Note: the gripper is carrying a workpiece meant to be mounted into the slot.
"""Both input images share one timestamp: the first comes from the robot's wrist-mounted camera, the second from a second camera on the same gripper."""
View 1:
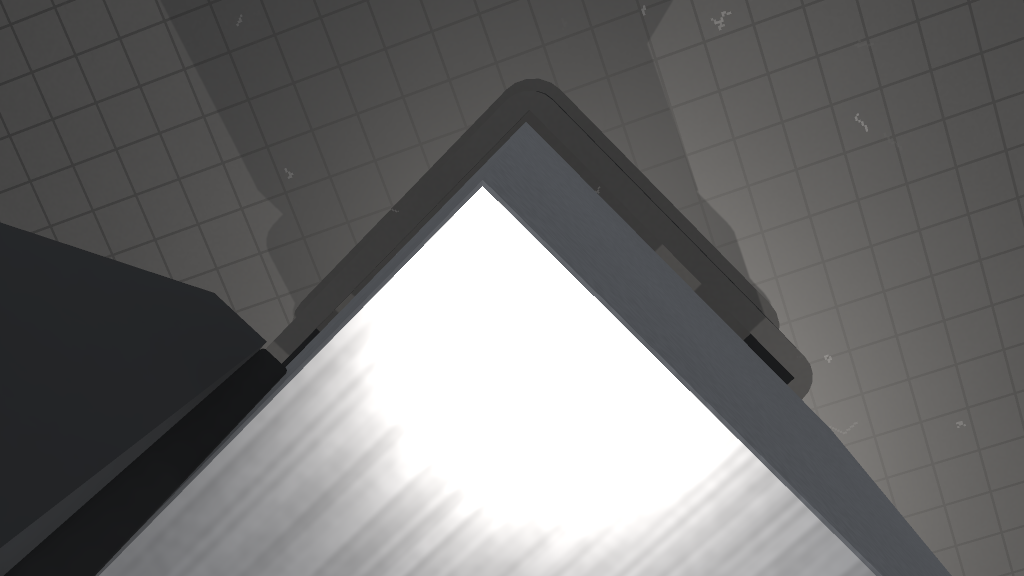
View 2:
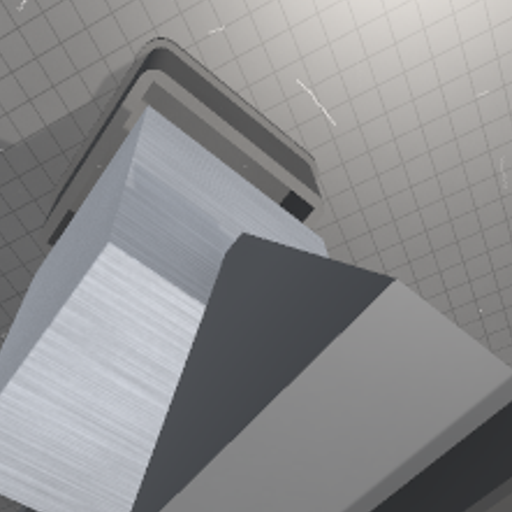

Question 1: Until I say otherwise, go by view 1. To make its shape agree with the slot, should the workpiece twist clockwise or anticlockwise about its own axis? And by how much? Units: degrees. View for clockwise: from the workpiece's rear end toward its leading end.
0°

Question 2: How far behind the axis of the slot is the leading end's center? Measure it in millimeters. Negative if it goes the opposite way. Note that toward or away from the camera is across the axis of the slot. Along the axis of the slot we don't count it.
0

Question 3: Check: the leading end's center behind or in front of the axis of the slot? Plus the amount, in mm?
0 mm
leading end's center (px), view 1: (526, 425)
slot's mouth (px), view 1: (529, 376)
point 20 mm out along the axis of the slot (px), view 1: (526, 423)
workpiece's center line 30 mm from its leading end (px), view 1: (519, 536)
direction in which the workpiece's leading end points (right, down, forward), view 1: [0.04, -0.21, 0.98]
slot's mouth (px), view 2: (179, 225)
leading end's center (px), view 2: (177, 257)
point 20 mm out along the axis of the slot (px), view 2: (176, 257)
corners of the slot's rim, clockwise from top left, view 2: (153, 80), (315, 208), (200, 339), (46, 242)
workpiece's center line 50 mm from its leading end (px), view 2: (166, 369)
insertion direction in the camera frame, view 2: [-0.02, -0.59, 0.81]
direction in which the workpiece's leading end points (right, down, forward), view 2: [-0.03, -0.59, 0.81]
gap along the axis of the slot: 20 mm
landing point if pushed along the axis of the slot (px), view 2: (180, 225)
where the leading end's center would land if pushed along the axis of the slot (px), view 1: (530, 377)

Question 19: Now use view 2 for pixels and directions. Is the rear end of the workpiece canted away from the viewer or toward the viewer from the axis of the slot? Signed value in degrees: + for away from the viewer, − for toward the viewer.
0
